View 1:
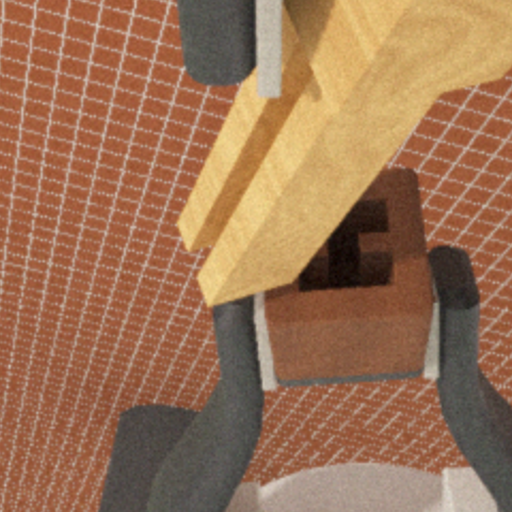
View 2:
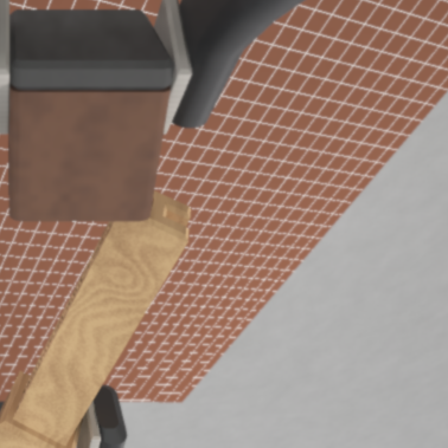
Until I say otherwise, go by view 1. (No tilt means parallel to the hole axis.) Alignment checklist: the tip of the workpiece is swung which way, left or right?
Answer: left
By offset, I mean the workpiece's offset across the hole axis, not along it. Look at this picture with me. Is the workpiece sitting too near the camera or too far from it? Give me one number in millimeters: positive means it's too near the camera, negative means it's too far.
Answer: +1 mm
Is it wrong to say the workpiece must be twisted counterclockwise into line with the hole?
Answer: Yes
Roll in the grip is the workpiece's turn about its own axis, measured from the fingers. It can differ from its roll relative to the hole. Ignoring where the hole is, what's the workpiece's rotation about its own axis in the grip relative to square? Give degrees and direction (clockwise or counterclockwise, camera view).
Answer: 22° counterclockwise
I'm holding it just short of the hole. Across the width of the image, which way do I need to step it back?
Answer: To the right.
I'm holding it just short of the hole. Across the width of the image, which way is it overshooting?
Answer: To the left.
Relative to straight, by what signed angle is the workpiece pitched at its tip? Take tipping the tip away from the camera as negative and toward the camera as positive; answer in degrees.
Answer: -4°
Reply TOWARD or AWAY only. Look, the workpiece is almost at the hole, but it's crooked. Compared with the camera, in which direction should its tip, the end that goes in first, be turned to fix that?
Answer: TOWARD
